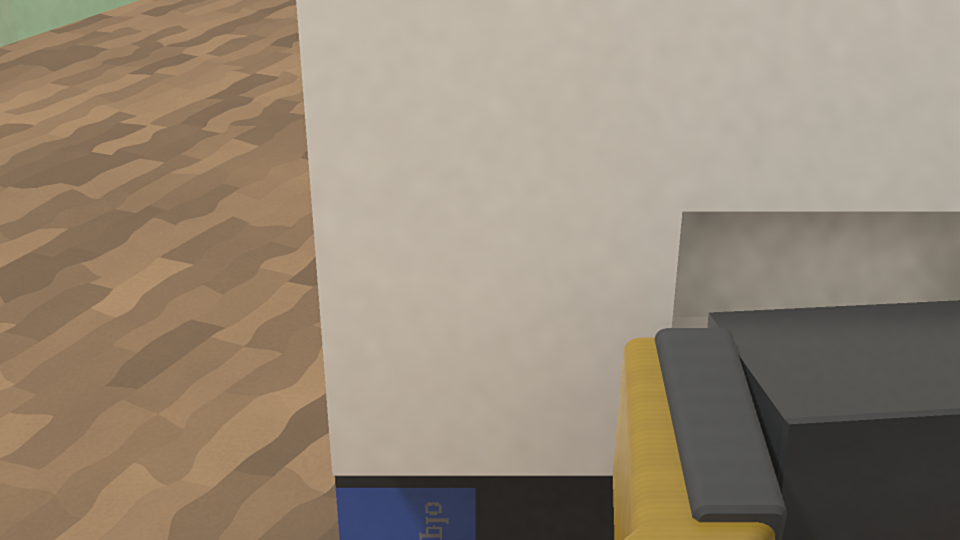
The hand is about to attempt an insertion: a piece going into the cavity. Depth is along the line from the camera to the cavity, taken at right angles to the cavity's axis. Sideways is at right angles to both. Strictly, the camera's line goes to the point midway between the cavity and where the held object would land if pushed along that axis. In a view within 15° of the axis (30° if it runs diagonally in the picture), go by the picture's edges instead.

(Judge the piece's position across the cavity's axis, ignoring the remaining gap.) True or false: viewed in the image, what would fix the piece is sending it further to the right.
True

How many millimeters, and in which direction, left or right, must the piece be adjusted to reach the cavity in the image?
2.6 mm, right

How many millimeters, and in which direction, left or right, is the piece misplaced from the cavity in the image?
2.6 mm, left

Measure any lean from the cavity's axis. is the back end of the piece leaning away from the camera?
no

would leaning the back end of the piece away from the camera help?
yes

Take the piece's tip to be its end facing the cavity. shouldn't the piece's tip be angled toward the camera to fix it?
yes

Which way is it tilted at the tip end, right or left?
left

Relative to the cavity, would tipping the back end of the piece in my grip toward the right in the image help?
No

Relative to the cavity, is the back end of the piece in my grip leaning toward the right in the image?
Yes

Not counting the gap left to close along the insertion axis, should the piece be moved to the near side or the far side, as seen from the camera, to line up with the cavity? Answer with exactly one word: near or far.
near
